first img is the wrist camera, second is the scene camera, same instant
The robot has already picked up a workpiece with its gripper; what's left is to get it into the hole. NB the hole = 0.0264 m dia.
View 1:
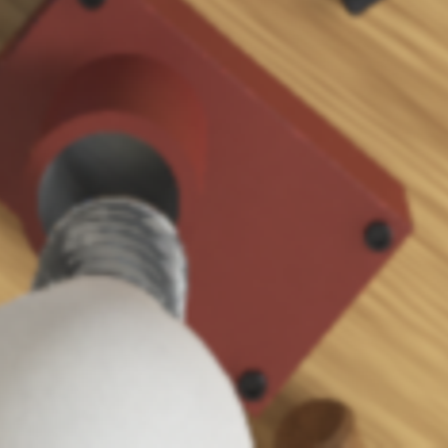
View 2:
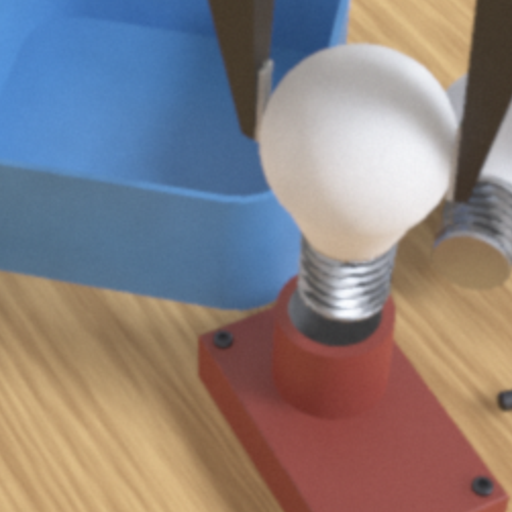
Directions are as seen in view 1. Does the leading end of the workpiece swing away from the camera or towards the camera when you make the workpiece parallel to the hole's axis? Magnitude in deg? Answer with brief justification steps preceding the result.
If it were straight, the workpiece would be seen about 29° from end-on
It's seen about 29° from end-on
Its back end leans 29 - 29 = 0°
Answer: 0 degrees
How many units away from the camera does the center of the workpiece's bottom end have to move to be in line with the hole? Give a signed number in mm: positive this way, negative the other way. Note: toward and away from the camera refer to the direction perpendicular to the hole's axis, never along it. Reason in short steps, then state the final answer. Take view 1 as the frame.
View 1: leading end at [114, 266], hole at [109, 202]
View 2: leading end at [343, 287], hole at [335, 310]
Let g be the gap along the axis, d the offset away from view 1's camera, and s the offset to the right in view 1
s ≈ 3.4 mm
In view 1 it looks 9.4 mm out along the axis: 0.46 g + 0.89 d - 0.01 s = 9.4
In view 2 it looks 6.5 mm out along the axis: 0.64 g - 0.67 d - 0.37 s = 6.5
Solving: g = 15.1 mm, d = 2.8 mm
Answer: -2.8
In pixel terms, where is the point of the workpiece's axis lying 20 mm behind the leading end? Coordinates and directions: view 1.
[100, 336]
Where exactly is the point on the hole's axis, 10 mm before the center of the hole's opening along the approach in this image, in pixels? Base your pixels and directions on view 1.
[102, 231]
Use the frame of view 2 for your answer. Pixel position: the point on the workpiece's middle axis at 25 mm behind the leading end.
[349, 225]
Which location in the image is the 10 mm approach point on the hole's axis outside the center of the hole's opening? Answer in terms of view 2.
[337, 286]
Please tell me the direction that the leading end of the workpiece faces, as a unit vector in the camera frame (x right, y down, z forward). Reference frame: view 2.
[0.00, 0.71, 0.71]
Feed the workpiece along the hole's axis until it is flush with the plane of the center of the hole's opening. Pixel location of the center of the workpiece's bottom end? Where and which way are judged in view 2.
[340, 322]
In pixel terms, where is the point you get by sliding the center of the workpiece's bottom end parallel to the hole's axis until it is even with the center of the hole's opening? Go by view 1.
[123, 221]
